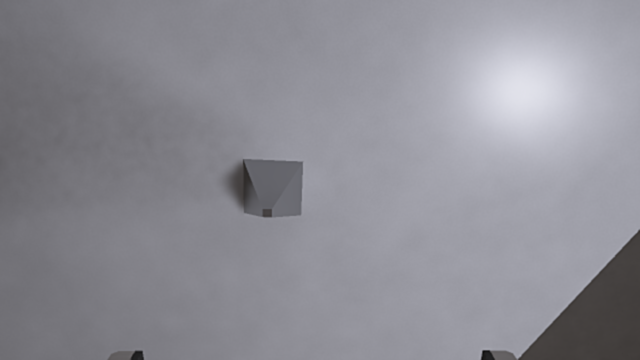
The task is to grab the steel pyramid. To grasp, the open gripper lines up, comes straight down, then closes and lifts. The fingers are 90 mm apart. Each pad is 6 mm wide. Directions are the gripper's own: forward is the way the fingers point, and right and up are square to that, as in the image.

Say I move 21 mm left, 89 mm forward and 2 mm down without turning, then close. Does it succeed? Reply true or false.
false

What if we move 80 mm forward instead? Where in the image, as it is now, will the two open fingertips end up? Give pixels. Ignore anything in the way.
(209, 222) and (417, 222)

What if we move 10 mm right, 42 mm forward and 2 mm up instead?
(213, 264) and (467, 264)
